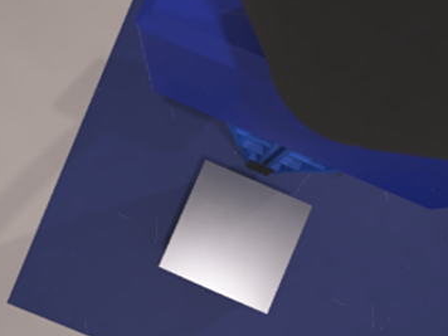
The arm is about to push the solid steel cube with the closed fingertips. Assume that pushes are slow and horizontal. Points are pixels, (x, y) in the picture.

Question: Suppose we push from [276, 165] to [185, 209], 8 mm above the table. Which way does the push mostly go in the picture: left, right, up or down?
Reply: left

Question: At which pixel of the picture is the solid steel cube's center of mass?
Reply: [230, 236]

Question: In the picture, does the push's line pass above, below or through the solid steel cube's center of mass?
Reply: Above it

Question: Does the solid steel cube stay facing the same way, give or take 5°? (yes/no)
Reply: no
